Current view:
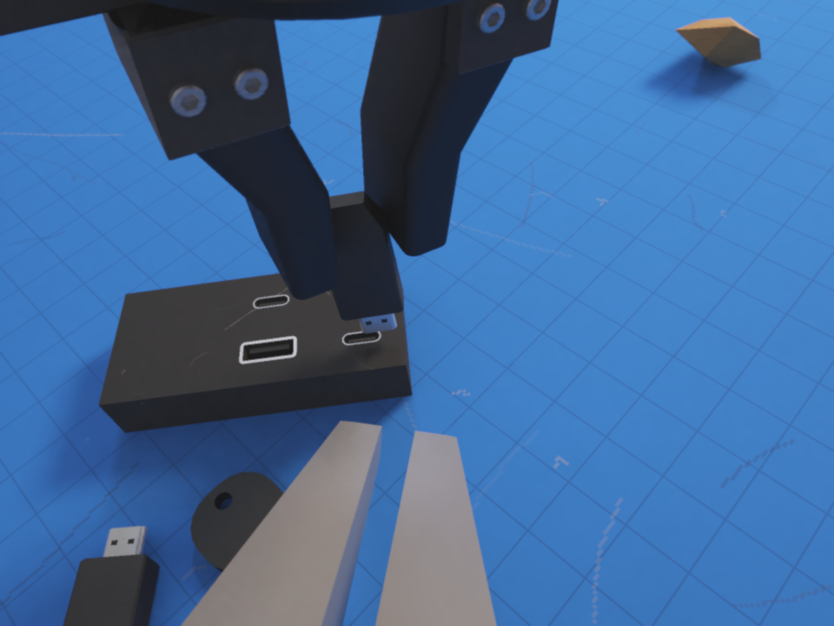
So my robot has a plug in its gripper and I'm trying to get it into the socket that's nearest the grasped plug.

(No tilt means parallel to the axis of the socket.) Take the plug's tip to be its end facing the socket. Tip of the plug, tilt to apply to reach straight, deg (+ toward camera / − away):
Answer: -11°
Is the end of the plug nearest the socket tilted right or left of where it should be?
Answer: right
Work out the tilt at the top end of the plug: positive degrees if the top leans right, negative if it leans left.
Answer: -2°
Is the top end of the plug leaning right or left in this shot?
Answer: Left.
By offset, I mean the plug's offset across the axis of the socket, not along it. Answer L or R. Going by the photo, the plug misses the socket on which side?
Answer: R
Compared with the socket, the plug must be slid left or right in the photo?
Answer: Left
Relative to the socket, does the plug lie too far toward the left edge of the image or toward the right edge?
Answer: It lies too far toward the right edge.
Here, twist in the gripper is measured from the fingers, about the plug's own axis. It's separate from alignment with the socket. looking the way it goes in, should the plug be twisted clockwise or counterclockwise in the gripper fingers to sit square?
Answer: counterclockwise
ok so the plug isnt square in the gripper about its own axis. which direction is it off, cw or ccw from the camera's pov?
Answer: cw
